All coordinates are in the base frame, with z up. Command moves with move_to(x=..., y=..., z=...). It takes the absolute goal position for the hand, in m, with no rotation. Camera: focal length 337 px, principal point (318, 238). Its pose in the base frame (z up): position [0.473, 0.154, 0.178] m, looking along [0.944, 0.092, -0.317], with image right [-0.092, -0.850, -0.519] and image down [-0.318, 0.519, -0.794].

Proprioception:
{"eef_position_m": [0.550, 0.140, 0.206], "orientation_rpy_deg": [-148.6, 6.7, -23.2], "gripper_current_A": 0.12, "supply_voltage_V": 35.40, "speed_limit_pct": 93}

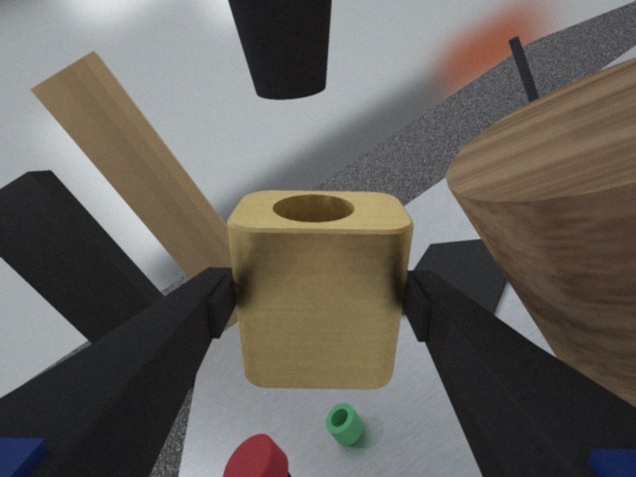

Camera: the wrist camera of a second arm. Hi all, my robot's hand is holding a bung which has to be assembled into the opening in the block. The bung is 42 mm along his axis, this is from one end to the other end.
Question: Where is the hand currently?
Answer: [0.550, 0.140, 0.206]
